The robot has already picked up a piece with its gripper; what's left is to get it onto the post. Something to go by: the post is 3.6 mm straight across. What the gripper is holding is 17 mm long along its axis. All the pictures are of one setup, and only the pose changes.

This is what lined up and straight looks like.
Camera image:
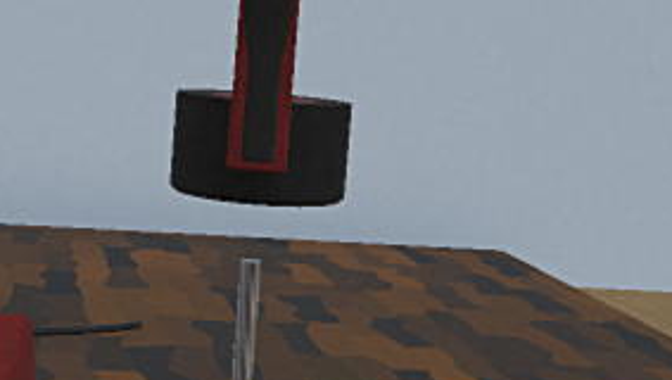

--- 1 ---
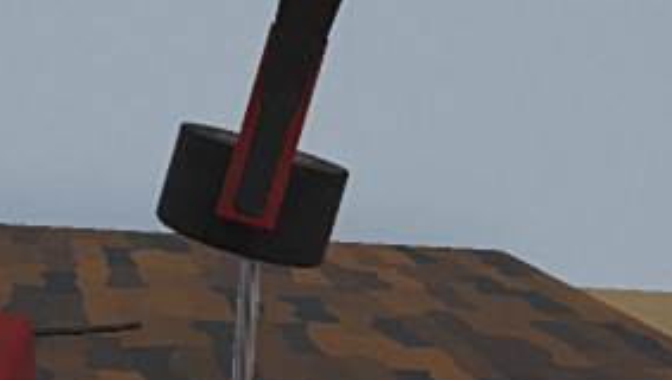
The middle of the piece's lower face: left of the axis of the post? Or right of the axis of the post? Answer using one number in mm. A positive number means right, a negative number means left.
-2.6
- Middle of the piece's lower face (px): (238, 240)
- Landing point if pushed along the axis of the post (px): (236, 259)

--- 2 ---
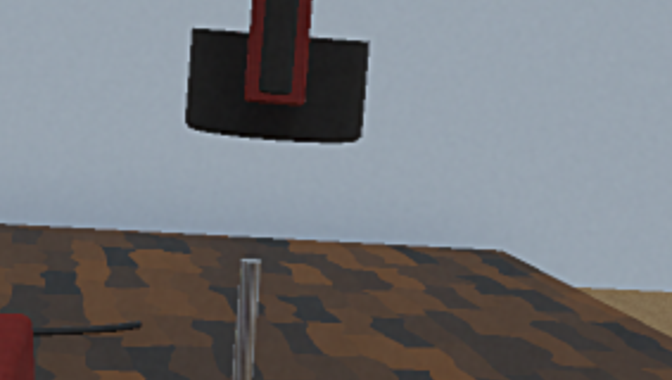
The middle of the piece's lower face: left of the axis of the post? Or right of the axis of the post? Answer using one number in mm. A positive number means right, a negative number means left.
2.0
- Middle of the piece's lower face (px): (272, 133)
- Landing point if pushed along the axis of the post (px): (262, 263)

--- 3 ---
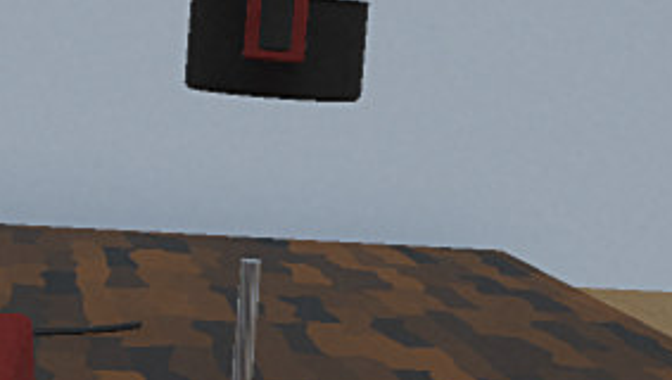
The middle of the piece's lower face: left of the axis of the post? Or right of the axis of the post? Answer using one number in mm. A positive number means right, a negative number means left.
1.4
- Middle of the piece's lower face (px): (272, 94)
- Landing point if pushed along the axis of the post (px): (258, 262)

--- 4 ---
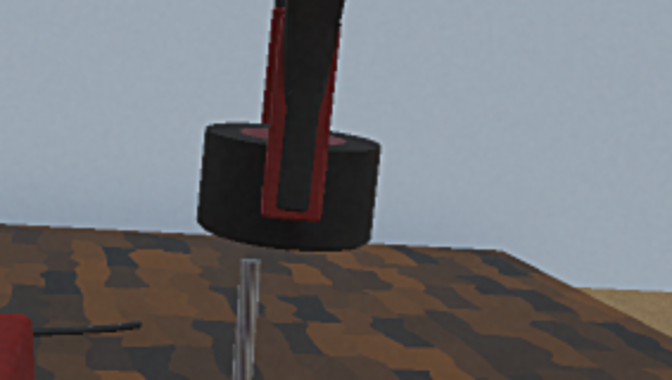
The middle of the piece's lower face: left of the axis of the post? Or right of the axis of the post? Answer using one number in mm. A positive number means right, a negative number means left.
5.2
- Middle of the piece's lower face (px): (283, 232)
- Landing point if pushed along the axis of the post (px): (280, 262)

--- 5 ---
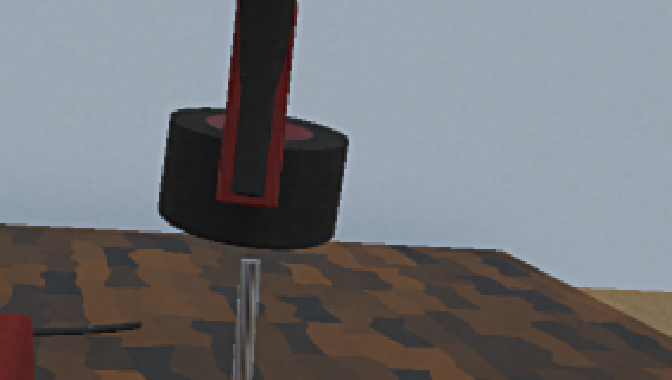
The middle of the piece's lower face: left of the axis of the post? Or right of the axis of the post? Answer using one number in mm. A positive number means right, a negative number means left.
-1.5
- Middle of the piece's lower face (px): (245, 224)
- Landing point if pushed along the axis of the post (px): (242, 264)

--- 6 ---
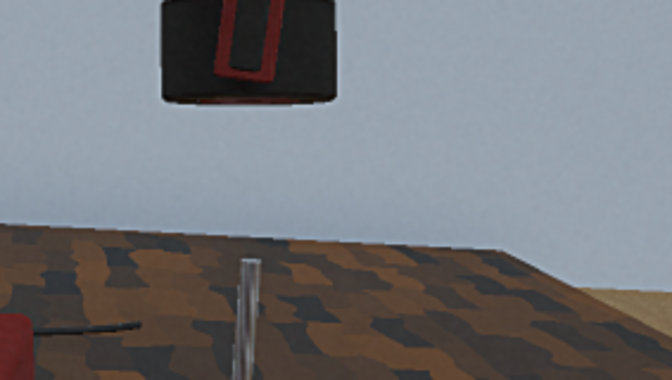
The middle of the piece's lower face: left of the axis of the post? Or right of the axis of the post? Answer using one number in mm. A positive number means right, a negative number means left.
-2.7
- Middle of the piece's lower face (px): (248, 101)
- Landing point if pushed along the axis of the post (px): (236, 259)
